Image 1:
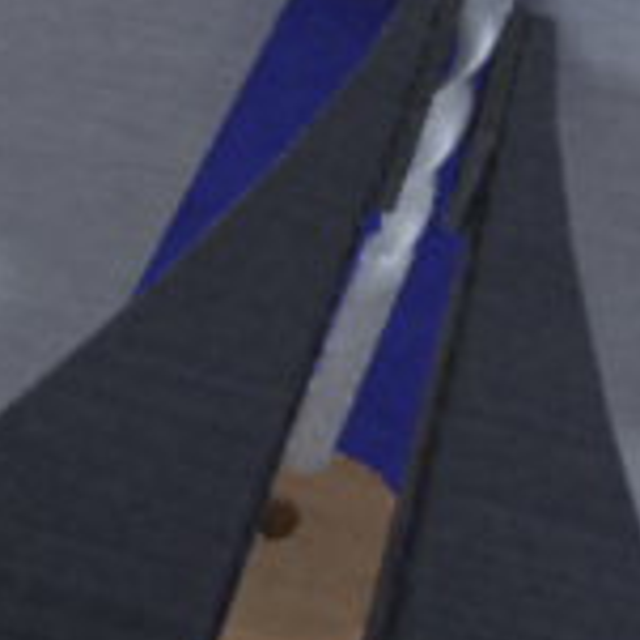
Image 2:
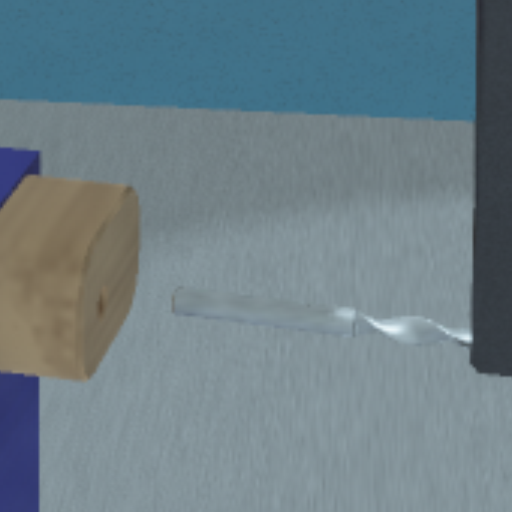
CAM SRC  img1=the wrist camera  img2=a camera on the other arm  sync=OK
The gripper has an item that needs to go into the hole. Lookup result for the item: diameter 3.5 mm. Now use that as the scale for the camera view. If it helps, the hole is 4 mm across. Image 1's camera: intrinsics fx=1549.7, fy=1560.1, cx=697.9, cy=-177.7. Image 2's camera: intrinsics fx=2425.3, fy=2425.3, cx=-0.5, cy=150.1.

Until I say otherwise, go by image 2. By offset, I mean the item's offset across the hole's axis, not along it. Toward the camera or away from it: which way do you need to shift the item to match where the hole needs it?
Away

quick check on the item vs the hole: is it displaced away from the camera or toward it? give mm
toward the camera, 1.5 mm

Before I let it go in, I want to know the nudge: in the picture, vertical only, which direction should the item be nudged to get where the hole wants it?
Down

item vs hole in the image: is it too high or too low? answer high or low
high

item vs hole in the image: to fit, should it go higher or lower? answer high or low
low

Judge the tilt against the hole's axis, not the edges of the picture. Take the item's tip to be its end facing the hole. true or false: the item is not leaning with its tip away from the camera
false

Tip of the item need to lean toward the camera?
Yes

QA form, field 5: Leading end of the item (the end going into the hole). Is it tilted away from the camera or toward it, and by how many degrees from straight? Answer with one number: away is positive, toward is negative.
2°
